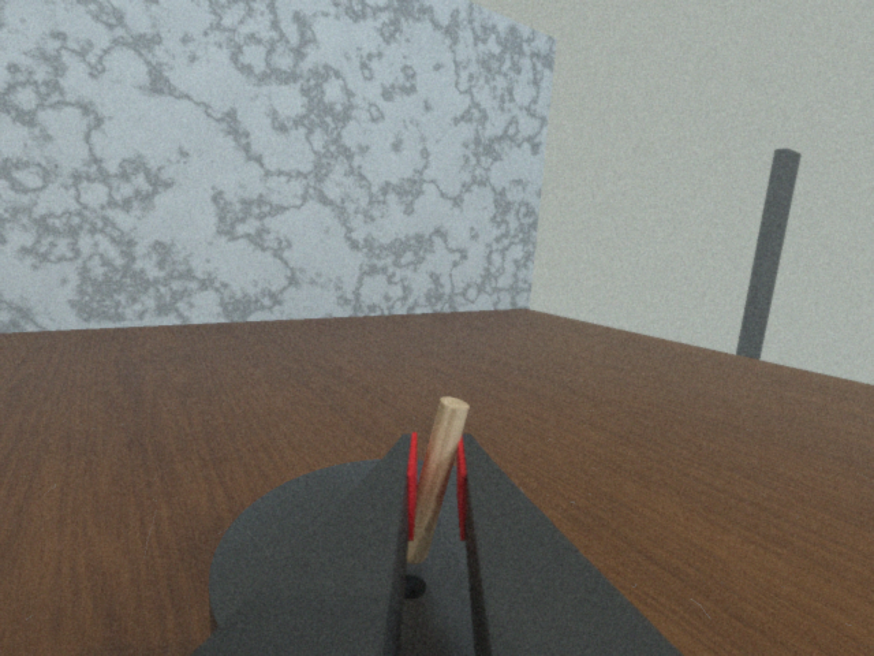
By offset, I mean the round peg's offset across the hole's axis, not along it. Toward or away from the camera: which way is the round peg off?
Away from the camera
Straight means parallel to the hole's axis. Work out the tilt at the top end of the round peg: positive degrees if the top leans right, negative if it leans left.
+11°
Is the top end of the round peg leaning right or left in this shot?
Right.
